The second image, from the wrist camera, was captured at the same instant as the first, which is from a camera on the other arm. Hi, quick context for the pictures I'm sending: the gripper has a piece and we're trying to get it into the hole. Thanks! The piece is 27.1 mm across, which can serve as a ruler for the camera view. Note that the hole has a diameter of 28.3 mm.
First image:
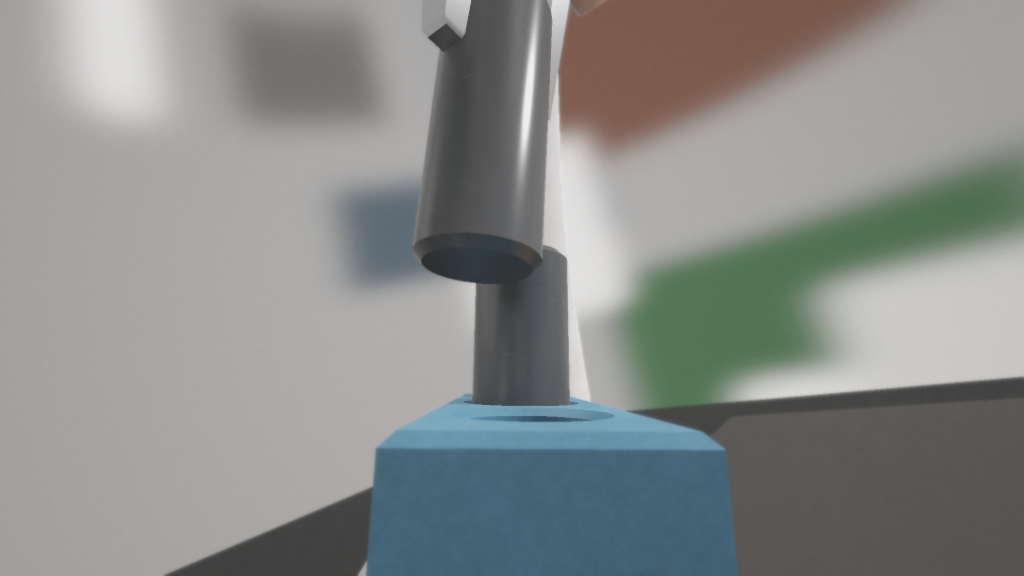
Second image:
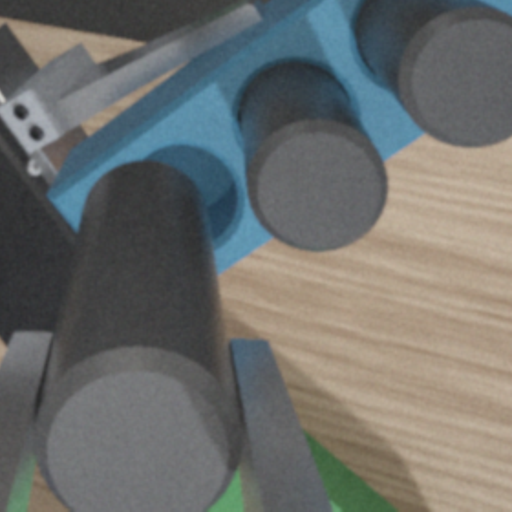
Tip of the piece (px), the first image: (477, 267)
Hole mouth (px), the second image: (182, 199)
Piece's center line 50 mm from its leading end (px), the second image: (140, 367)
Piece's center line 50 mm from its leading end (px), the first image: (494, 72)
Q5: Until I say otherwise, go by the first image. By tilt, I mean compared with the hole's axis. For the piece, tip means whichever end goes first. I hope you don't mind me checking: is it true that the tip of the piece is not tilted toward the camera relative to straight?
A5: No
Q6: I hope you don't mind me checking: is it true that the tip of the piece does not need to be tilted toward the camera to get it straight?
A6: Yes
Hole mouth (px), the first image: (530, 413)
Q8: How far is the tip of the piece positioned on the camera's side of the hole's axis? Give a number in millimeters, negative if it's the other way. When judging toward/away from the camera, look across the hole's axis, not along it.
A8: -0.3
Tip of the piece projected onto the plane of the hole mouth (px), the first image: (472, 412)
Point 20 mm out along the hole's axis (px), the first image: (530, 311)
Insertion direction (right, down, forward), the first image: [-0.01, 0.98, -0.21]
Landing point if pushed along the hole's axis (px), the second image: (156, 165)
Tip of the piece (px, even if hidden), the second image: (145, 216)
